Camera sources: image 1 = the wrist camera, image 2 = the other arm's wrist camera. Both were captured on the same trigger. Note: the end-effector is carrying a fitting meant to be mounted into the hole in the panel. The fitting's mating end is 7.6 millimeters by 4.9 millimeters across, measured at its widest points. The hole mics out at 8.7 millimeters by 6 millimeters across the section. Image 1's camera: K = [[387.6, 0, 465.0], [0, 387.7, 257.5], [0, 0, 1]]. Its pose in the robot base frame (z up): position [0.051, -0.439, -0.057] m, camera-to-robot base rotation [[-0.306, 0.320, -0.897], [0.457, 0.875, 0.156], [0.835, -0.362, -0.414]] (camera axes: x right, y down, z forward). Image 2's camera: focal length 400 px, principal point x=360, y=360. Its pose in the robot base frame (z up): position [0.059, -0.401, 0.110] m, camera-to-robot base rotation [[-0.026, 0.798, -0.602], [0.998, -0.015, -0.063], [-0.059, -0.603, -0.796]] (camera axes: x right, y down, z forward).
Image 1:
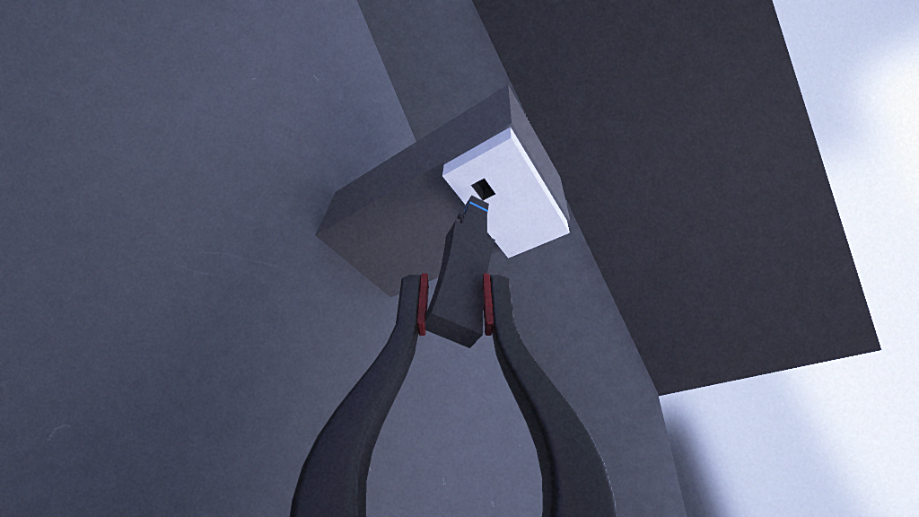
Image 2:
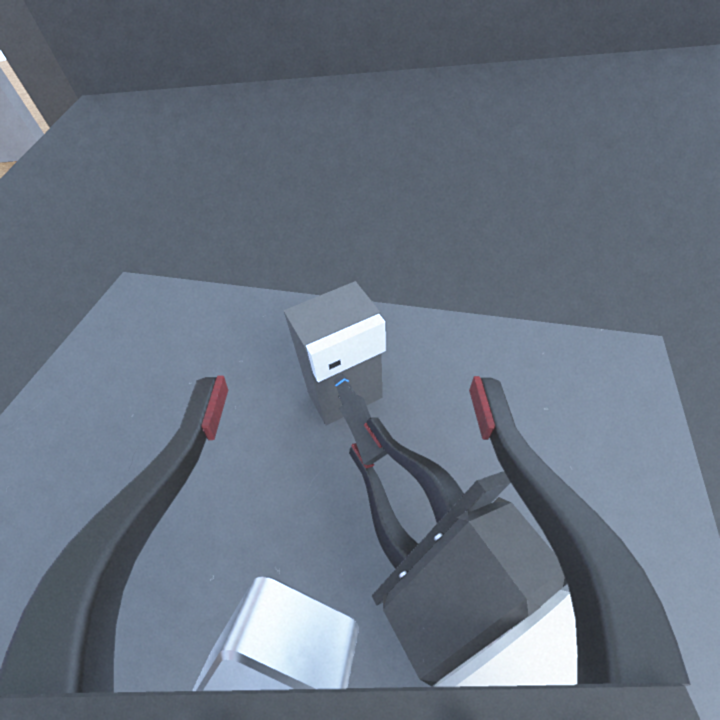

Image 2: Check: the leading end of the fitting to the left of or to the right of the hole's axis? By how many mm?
2 mm left
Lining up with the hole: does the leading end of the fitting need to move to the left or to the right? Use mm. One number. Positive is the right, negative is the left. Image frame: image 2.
2
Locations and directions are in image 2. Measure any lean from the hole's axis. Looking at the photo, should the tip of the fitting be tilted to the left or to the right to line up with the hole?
To the left.
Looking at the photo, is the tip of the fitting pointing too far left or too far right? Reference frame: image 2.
It's pointing too far right.
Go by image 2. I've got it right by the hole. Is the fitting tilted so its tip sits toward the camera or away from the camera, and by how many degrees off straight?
Tip toward the camera, 2°
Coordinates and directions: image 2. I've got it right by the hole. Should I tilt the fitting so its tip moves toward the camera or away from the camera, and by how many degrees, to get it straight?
Tip away from the camera, 2°
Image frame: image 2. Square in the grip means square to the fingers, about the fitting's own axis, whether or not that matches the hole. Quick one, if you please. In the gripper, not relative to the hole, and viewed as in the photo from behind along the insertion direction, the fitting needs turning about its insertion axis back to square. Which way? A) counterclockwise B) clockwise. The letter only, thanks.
A
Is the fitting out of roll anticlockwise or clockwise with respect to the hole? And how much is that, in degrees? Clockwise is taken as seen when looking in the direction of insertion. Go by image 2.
30° anticlockwise
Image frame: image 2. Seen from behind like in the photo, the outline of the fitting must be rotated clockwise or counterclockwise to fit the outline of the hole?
clockwise
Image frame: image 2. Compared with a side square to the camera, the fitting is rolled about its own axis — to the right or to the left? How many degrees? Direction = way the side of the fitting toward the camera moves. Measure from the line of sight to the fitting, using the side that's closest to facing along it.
Hard to tell from this view: somewhere between 40° left and 3° left. I'd look again from closer, or from another side.
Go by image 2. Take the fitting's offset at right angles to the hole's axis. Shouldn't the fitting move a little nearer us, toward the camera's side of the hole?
Yes
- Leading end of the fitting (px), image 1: x=477, y=203
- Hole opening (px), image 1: x=483, y=189
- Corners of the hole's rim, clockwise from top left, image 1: x=471, y=185, x=484, y=178, x=495, y=194, x=482, y=200
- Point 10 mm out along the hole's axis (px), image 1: x=483, y=204
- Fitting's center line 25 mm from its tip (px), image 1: x=468, y=246
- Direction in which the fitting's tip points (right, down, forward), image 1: [0.14, -0.67, 0.73]
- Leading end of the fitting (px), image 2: x=339, y=377
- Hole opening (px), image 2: x=334, y=364
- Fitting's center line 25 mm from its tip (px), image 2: x=353, y=408
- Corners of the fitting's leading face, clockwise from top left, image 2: x=332, y=379, x=341, y=373, x=345, y=375, x=336, y=381
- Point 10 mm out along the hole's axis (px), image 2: x=341, y=375
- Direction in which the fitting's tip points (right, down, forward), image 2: [-0.39, -0.75, 0.53]
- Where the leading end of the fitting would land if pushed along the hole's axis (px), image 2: x=332, y=367
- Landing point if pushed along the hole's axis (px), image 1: x=477, y=188
